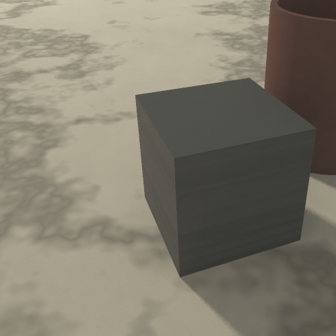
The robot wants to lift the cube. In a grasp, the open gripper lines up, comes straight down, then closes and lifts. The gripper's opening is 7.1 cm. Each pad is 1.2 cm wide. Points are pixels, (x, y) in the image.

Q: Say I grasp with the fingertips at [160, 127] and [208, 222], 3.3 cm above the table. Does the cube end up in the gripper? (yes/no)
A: yes
